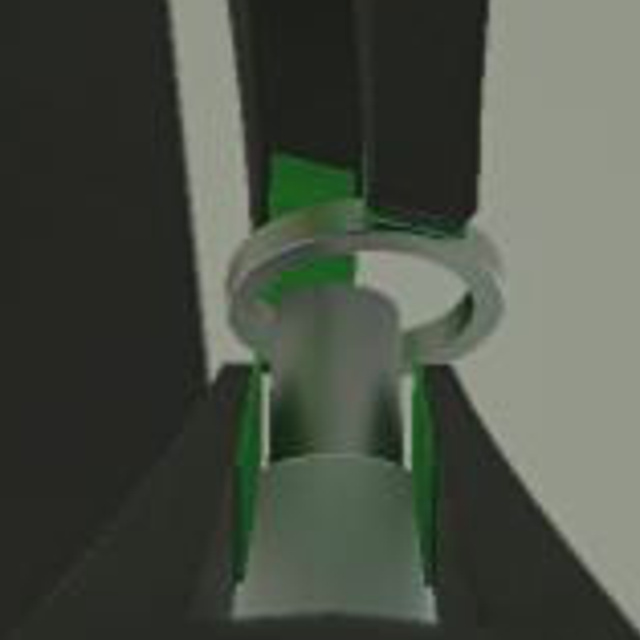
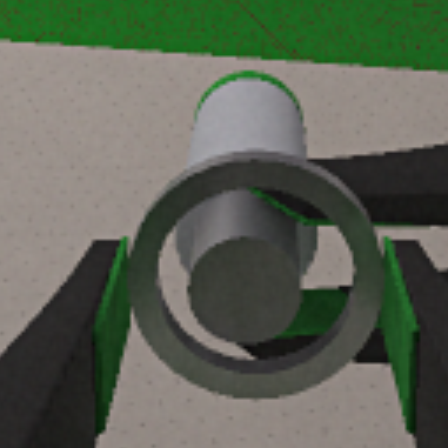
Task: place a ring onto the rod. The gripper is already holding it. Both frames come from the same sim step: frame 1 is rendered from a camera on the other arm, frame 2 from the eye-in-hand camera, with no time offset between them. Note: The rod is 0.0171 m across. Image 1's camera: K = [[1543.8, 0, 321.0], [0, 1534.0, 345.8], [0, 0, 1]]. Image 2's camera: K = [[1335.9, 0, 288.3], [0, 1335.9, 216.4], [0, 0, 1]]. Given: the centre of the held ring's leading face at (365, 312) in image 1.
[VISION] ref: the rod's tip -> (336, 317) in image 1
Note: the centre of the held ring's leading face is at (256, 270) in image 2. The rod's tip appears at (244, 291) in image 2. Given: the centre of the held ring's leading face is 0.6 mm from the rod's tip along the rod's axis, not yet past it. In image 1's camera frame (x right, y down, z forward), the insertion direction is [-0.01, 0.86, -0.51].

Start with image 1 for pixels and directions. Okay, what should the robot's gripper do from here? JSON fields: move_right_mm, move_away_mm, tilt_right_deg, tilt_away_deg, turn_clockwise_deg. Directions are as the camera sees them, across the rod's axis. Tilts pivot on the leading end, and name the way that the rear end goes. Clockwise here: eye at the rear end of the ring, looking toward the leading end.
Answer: {"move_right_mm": -3.9, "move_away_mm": 0.3, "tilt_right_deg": 1, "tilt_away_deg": 0, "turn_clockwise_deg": 0}
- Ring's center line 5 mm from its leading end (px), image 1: (364, 281)
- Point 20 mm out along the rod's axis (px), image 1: (337, 196)
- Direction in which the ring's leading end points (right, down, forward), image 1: [0.02, 0.86, -0.52]
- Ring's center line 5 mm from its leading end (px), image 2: (255, 282)
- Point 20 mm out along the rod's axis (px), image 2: (243, 343)
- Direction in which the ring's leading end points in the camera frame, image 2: [-0.01, -0.32, 0.95]
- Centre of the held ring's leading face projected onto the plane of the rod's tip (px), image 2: (256, 269)
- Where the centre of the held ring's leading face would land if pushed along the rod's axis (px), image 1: (365, 316)
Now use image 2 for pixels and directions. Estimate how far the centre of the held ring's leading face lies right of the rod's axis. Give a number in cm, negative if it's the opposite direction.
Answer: 0.17
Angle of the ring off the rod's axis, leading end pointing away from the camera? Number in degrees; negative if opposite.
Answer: -1
